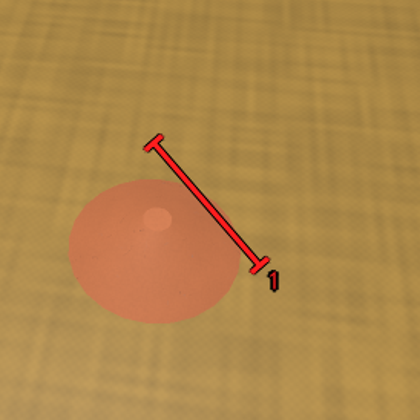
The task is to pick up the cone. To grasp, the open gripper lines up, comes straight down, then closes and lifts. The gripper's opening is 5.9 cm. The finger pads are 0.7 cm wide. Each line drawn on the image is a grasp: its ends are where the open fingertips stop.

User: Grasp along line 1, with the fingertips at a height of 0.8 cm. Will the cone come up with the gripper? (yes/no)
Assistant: no
